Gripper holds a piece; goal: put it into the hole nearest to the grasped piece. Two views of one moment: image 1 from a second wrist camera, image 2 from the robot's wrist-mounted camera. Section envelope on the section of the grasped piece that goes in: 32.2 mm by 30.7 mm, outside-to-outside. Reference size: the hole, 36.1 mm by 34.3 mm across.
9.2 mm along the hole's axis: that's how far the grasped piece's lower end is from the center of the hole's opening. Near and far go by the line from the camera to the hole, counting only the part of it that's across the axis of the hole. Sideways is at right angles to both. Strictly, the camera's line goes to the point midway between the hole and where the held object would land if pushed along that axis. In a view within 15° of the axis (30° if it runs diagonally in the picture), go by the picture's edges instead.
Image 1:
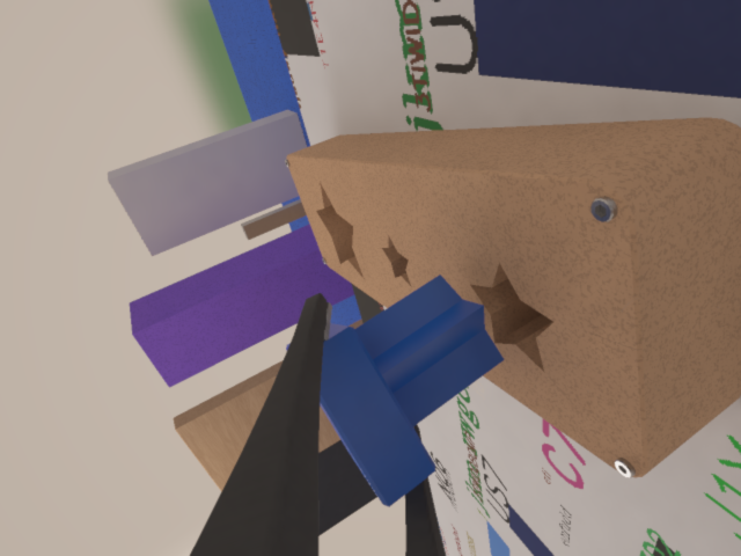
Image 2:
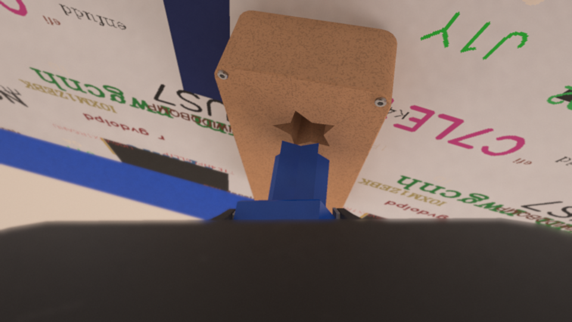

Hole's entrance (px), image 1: [510, 317]
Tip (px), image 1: [466, 320]
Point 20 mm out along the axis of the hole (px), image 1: [457, 347]
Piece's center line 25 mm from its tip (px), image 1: [403, 363]
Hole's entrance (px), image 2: [305, 131]
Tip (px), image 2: [301, 153]
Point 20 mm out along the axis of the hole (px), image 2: [297, 162]
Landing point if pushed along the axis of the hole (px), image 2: [304, 140]
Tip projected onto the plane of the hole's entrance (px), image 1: [489, 307]

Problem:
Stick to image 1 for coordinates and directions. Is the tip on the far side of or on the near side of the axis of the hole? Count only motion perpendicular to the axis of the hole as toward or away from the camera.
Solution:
Far side

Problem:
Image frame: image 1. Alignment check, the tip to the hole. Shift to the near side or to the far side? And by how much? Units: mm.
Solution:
7.8 mm to the near side

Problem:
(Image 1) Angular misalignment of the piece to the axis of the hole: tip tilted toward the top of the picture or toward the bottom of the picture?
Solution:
Up

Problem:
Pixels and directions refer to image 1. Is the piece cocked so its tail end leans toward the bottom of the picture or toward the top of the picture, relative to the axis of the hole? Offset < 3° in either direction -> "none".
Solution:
Down

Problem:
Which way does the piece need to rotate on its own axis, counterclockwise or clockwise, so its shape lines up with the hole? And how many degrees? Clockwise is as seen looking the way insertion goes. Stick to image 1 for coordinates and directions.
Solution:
23° clockwise

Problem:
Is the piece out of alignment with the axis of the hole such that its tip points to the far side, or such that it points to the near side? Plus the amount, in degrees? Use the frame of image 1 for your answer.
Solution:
3° to the near side

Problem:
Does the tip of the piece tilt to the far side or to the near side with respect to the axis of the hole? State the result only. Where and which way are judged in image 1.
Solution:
Near side

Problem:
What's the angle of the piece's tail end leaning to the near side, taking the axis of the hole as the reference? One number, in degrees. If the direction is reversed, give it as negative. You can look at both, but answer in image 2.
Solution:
0
